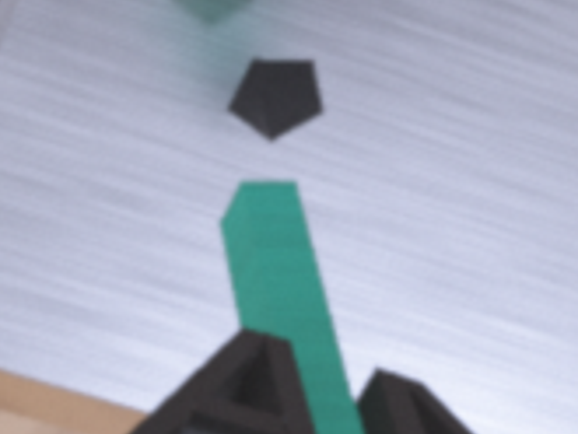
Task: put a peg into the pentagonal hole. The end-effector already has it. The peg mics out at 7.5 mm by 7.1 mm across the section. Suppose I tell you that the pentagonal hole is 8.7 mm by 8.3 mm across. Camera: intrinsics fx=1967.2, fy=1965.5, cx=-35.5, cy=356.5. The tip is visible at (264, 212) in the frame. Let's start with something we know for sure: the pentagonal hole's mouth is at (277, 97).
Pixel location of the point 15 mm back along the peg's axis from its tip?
(288, 314)
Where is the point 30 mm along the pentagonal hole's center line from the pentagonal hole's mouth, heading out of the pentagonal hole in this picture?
(328, 291)
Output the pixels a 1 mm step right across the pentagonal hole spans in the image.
11.6
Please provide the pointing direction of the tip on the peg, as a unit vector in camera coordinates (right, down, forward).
[0.00, -0.59, 0.80]
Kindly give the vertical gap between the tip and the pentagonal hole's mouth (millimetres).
10
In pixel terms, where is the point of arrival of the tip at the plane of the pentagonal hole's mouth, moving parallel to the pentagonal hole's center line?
(249, 149)
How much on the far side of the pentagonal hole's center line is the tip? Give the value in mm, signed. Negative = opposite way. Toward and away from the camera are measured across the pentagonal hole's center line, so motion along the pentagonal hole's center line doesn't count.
4
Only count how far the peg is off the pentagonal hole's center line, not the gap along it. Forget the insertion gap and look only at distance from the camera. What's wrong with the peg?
Too far from the camera.
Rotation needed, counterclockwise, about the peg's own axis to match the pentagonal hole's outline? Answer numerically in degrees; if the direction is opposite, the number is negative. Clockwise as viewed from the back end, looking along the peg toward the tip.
0
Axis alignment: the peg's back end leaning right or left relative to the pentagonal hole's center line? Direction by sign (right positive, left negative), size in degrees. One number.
0
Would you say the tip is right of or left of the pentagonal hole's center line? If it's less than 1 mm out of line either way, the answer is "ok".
Left
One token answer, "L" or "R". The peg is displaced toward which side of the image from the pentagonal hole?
L
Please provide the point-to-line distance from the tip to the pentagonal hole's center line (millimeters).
6
